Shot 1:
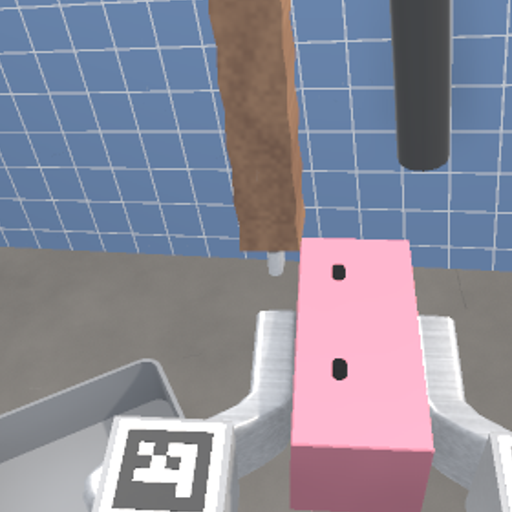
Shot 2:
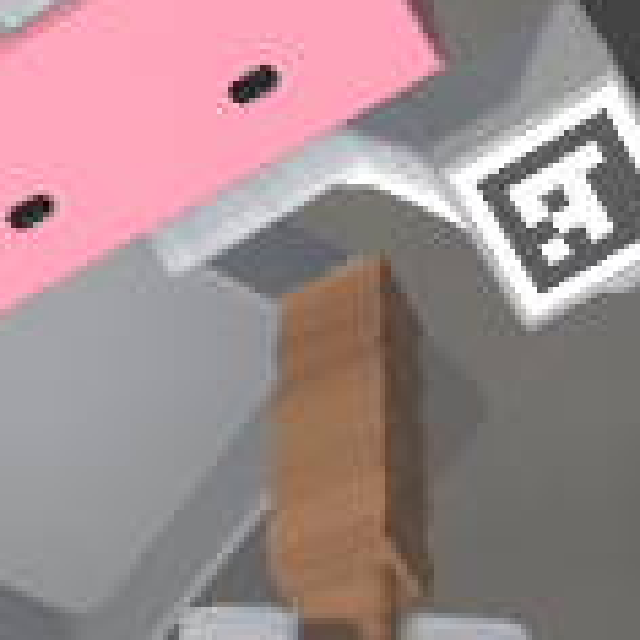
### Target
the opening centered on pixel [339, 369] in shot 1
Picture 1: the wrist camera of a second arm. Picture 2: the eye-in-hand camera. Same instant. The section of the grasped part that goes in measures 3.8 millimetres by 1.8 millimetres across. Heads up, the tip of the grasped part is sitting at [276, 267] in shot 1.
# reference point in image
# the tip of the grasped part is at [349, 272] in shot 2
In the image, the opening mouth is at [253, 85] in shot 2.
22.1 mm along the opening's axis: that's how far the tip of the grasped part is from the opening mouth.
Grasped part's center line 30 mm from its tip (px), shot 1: [254, 29]
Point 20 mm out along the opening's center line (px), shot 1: [347, 265]
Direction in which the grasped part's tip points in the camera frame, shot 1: [0.09, 0.80, 0.60]
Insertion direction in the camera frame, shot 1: [0.02, 0.75, 0.67]
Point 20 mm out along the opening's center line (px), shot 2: [252, 185]
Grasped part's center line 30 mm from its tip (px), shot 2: [349, 523]
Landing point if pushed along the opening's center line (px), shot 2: [341, 155]
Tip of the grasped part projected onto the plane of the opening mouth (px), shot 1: [277, 382]
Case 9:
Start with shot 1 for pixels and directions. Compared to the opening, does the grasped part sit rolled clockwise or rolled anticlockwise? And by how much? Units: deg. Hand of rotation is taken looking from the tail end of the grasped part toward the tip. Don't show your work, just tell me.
Clockwise, 3.3°
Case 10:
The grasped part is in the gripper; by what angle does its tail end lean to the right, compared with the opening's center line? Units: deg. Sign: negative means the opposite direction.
-4.4
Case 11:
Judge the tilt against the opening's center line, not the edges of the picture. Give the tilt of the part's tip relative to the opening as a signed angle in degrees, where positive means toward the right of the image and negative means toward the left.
+4.4°
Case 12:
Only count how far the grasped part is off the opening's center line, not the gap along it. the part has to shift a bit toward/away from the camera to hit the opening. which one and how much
away, 3 mm
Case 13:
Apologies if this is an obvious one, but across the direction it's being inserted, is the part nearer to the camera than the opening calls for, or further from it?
nearer
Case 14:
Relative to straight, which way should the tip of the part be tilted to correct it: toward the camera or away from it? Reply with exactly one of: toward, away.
away
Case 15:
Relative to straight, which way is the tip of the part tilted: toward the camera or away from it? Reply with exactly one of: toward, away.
toward
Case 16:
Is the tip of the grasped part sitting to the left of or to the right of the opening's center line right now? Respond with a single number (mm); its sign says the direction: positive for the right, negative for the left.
-9
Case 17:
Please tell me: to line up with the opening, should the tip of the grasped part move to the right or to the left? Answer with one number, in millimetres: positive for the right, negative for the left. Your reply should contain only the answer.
9
